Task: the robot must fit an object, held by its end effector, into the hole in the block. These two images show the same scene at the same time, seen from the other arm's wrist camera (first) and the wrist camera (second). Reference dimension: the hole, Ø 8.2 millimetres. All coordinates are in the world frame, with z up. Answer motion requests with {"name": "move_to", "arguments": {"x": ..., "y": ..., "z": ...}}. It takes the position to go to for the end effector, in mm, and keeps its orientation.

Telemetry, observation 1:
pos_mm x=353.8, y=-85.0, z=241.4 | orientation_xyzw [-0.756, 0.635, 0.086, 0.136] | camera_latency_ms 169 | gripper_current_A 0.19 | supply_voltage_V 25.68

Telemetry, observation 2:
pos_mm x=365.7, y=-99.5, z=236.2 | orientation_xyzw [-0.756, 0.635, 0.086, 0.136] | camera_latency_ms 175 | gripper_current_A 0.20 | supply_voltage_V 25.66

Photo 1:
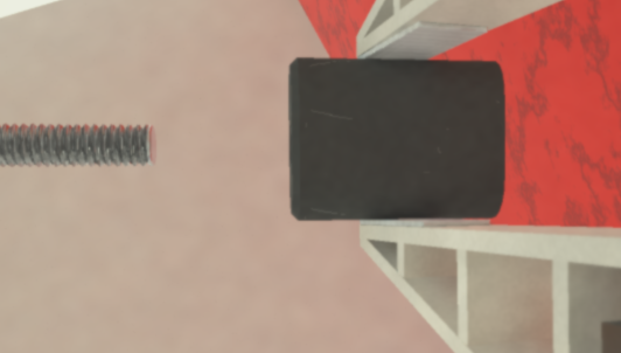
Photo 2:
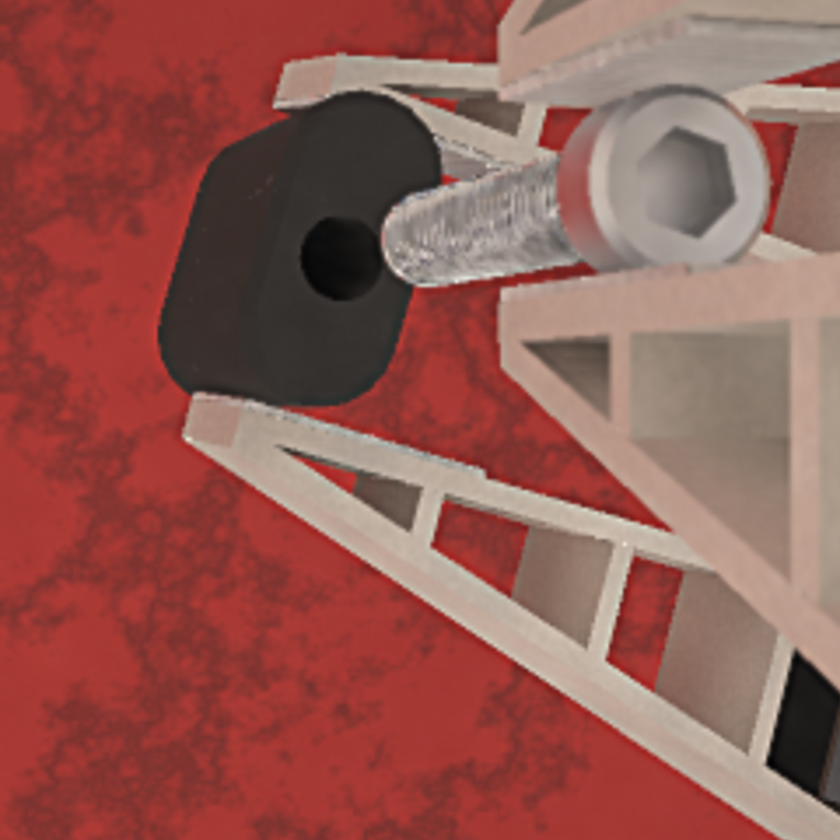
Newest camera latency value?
175 ms

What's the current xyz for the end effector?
x=365.7, y=-99.5, z=236.2

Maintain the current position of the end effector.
{"name": "move_to", "arguments": {"x": 365.7, "y": -99.5, "z": 236.2}}
